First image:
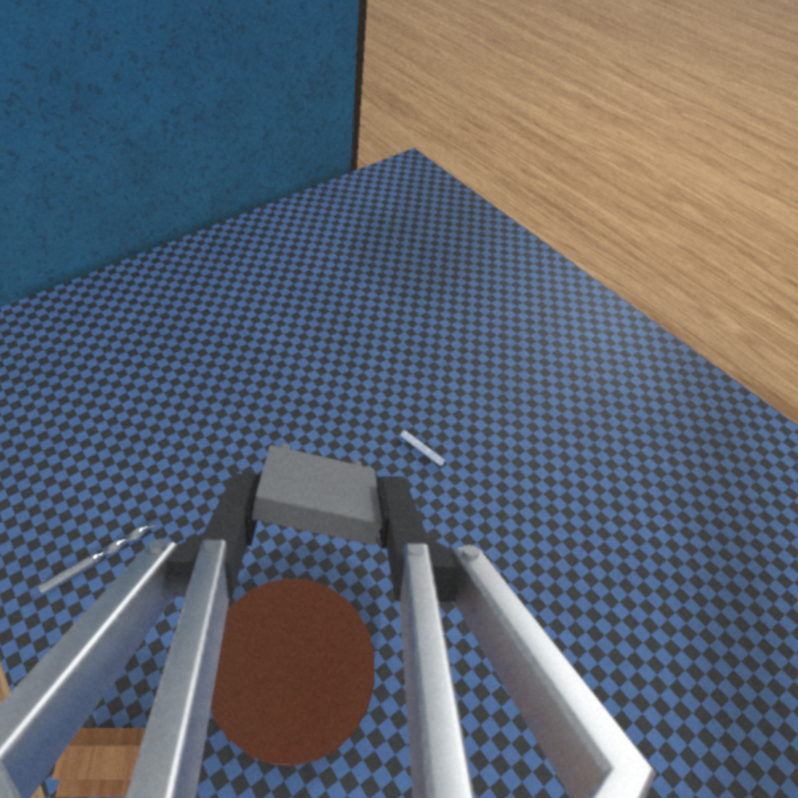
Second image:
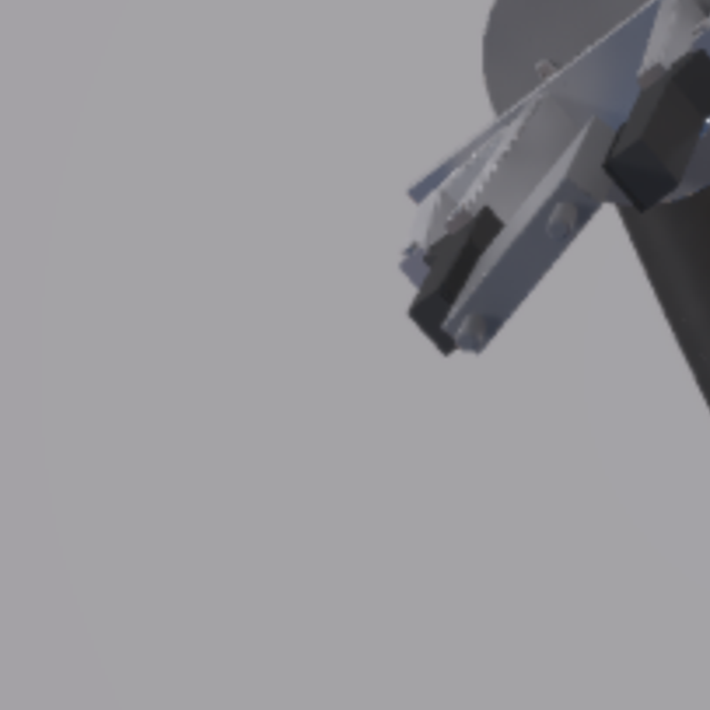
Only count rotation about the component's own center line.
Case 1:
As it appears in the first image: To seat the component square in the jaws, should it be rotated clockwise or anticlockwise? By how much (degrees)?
Anticlockwise, 13 degrees
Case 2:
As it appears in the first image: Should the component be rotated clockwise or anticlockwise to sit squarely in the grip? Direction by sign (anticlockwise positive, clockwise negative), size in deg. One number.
+13
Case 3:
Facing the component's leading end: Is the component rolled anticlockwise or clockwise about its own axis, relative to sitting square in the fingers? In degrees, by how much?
Anticlockwise, 13 degrees
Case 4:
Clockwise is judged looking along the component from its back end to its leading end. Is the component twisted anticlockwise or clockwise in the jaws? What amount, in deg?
Clockwise, 13 degrees
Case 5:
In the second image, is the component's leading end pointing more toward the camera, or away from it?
Toward
